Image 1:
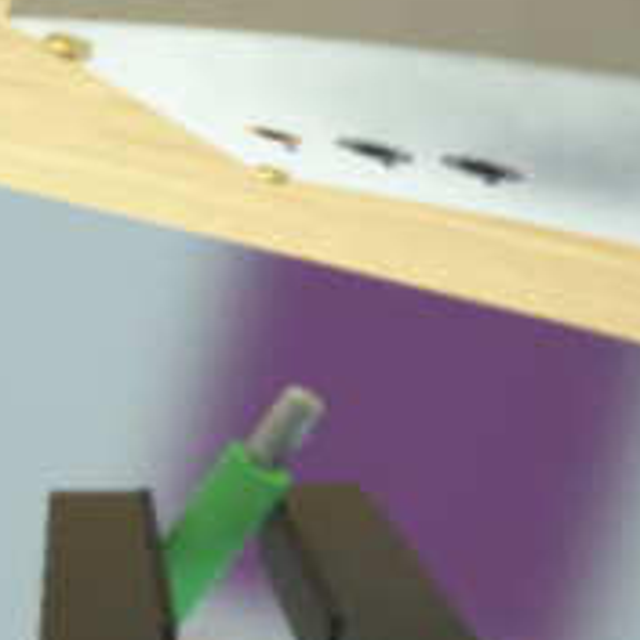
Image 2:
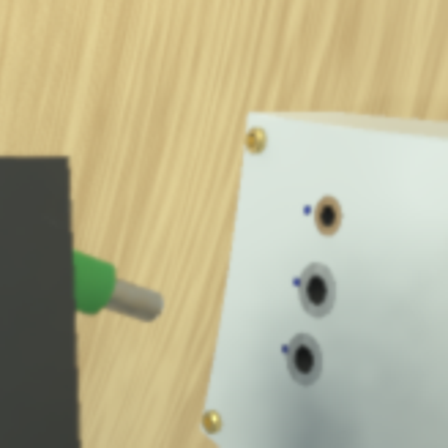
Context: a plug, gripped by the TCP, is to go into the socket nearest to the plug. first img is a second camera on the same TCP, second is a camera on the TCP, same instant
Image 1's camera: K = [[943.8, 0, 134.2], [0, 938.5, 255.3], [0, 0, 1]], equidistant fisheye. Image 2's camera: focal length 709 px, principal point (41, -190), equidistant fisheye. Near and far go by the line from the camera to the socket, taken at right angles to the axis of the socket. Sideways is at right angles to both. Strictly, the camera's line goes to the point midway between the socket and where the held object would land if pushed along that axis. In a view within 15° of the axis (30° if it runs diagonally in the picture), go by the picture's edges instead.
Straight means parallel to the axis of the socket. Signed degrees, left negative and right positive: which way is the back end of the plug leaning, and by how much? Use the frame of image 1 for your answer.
-19°
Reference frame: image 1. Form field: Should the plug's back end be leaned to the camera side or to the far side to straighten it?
The back end should be leaned 10° to the camera side.
